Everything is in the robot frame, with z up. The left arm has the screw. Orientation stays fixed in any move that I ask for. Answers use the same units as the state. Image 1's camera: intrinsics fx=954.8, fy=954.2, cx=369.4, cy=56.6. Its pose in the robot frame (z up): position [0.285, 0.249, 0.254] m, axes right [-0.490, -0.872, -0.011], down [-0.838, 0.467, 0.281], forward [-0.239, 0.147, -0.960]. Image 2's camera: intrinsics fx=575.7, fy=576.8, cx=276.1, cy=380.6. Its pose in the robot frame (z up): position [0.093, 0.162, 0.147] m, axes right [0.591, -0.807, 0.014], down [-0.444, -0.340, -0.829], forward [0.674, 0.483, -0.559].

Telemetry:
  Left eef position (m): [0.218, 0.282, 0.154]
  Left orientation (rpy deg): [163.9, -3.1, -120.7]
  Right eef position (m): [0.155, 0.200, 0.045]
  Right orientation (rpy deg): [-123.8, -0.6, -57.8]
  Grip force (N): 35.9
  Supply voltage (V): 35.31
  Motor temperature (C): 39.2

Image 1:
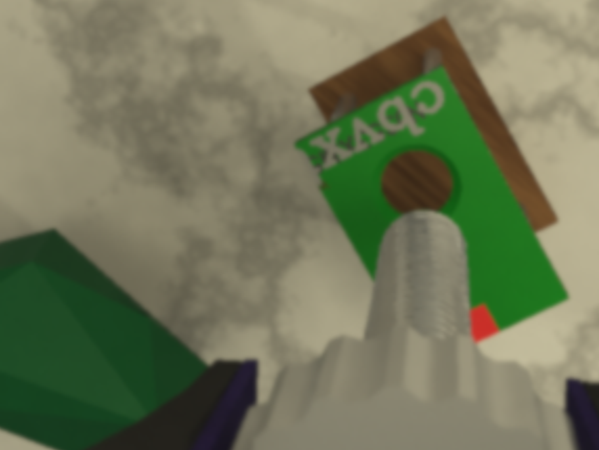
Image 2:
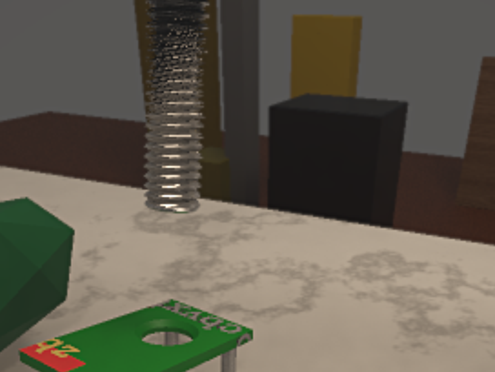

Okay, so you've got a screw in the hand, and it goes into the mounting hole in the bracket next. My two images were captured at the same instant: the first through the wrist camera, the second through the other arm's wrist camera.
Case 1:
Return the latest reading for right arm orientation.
[-123.8, -0.6, -57.8]
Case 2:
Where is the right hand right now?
[0.155, 0.200, 0.045]
